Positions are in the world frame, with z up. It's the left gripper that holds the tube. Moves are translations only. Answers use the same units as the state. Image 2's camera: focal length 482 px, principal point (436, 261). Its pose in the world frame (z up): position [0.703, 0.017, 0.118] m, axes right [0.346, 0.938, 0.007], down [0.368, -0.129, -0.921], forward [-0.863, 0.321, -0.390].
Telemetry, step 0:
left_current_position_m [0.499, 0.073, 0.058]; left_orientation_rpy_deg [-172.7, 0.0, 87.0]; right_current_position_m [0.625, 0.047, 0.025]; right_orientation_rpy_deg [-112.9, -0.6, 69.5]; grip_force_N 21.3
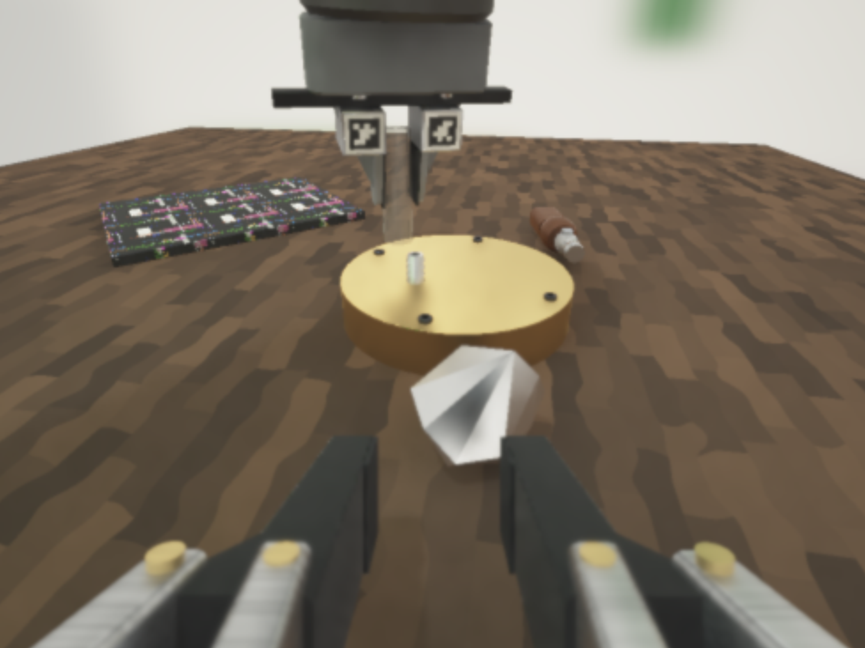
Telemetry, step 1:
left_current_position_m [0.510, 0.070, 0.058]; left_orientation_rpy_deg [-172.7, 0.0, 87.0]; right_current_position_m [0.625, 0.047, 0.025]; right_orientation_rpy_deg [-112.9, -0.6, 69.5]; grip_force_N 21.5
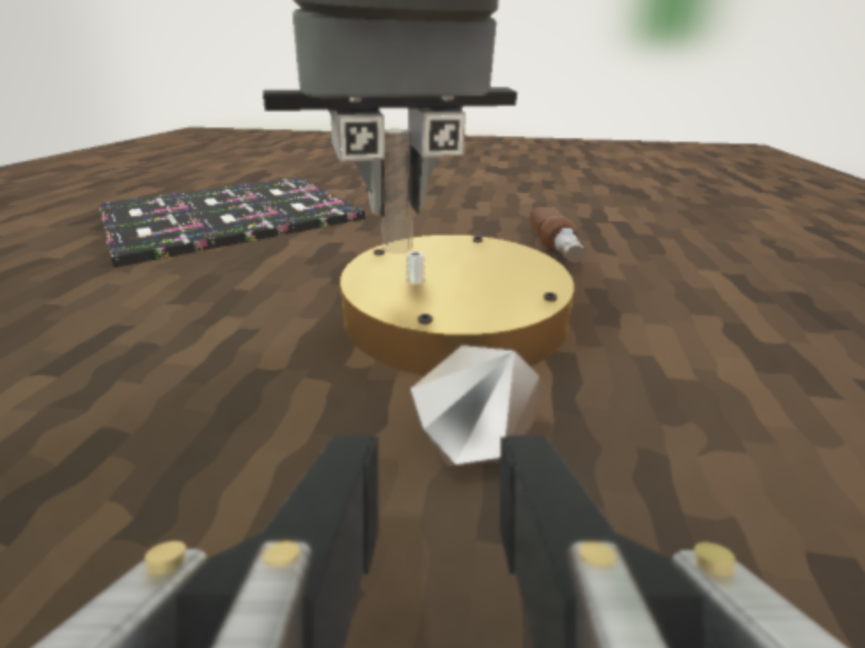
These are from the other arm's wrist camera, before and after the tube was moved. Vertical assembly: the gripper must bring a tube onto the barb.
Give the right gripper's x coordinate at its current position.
0.625
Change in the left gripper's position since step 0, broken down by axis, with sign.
[0.011, -0.003, 0.000]
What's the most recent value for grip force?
21.5 N
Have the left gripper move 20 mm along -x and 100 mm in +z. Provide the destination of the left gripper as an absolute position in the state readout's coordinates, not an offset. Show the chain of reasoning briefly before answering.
Now at [0.510, 0.070, 0.058]
Move by [-0.020, 0.000, 0.100]
x: 0.510 - 0.020 = 0.490
y: 0.070 + 0.000 = 0.070
z: 0.058 + 0.100 = 0.158
Final answer: [0.490, 0.070, 0.158]
